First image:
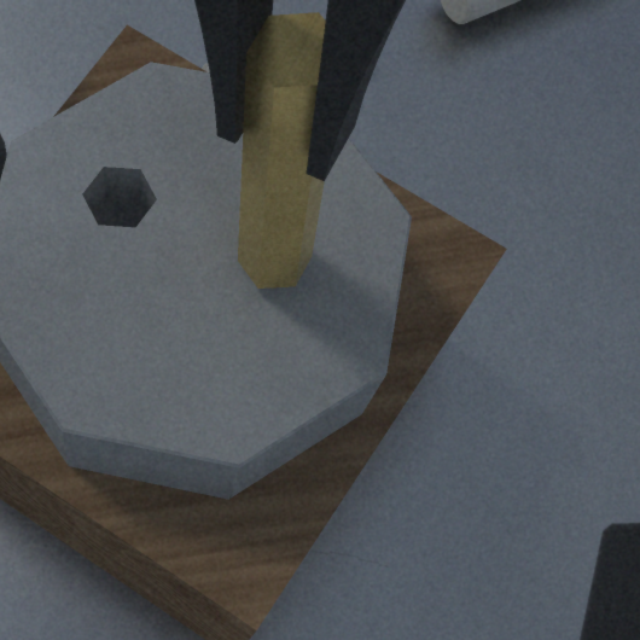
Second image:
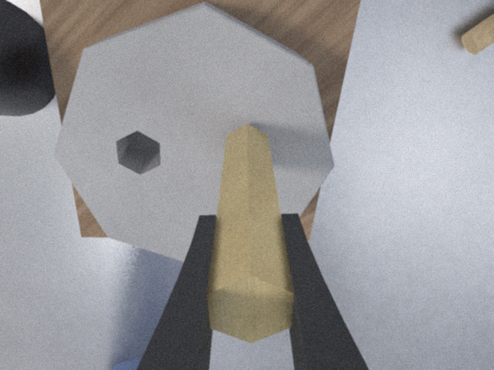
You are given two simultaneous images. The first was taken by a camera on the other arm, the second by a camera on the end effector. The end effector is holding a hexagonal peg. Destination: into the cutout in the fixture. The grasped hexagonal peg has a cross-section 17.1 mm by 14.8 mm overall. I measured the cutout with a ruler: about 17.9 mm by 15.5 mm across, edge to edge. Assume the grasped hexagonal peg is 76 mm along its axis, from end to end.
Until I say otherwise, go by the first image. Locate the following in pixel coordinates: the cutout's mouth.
(119, 196)
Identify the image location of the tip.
(274, 258)
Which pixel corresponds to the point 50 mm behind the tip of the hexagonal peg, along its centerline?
(287, 136)
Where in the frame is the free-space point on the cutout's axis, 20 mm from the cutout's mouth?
(118, 153)
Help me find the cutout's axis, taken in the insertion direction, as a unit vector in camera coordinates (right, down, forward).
[0.01, 0.29, 0.96]
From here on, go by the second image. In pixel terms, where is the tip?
(247, 145)
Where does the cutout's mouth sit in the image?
(138, 153)
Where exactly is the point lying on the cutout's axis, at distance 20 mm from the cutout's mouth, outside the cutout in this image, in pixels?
(127, 179)
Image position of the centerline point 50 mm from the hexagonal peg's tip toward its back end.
(248, 225)
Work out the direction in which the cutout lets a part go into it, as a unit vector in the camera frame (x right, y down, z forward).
[-0.08, -0.49, 0.87]
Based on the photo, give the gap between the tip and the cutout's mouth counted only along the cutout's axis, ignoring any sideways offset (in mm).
2.7 mm
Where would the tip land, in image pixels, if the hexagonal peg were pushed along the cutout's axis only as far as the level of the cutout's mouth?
(246, 142)
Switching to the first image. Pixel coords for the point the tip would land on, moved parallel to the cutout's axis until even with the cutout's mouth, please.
(273, 263)
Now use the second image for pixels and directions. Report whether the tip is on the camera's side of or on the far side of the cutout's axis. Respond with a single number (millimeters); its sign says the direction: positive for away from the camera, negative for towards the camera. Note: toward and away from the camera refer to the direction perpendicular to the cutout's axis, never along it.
-9.7
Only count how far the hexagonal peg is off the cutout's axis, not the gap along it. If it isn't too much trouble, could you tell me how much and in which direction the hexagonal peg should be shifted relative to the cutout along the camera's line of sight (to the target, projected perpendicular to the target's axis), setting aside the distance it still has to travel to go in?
9.7 mm away from the camera
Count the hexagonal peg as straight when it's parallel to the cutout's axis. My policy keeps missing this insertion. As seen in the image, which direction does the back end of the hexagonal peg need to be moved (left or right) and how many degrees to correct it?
Right, 4.7 degrees
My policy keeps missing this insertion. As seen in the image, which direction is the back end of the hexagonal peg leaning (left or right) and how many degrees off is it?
Left, 4.7 degrees
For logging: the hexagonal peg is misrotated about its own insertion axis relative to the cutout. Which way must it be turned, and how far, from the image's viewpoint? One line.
clockwise 5.9 degrees
